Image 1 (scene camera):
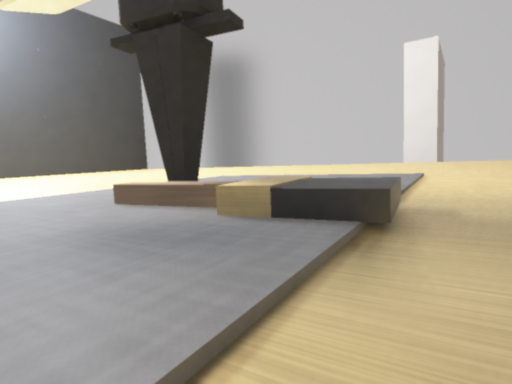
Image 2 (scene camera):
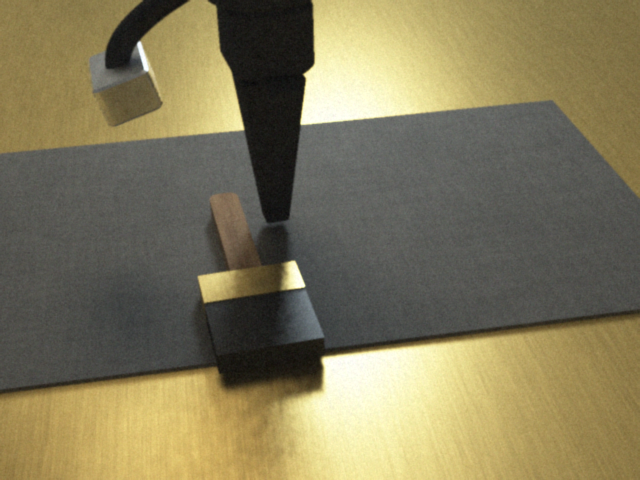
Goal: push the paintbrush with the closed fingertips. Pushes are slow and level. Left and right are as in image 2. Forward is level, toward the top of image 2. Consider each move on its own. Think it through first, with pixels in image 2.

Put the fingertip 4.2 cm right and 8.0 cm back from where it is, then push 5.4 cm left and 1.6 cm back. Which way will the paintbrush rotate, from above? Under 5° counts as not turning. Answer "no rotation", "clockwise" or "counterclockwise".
Center of mass: [249, 285]
Path: [345, 291] to [246, 310]
Looking along the push, its line passes 1.9 cm left of the center of mass.
Pushing on the left turns it clockwise.
Answer: clockwise

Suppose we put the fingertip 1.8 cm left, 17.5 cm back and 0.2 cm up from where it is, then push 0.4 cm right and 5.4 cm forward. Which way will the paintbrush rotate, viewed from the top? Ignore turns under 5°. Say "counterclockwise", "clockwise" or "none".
Center of mass: [249, 285]
Path: [224, 405] to [240, 335]
Looking along the push, its line passes 0.1 cm right of the center of mass.
That leaves almost no lever to turn it.
Answer: none

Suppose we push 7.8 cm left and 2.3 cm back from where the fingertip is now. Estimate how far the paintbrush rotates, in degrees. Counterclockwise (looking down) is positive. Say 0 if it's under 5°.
Center of mass: [249, 285]
Path: [275, 218] to [146, 240]
Looking along the push, its line passes 7.0 cm right of the center of mass.
Pushing on the right turns it counterclockwise.
Answer: 37

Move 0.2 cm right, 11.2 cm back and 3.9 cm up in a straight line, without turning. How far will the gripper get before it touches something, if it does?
Path of the gripper's tip: [275, 218] to [267, 267]
Height above the table: 0.4 cm to 4.3 cm
Nothing is in the way.
Answer: All the way

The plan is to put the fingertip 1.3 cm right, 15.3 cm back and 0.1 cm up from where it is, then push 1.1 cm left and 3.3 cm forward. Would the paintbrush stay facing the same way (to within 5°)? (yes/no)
Center of mass: [249, 285]
Path: [290, 376] to [270, 335]
Looking along the push, its line passes 0.1 cm left of the center of mass.
That leaves almost no lever to turn it.
Answer: yes

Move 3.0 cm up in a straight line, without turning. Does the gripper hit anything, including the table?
Path of the gripper's tip: [275, 218] to [273, 176]
Height above the table: 0.4 cm to 3.4 cm
Nothing is in the way.
Answer: No
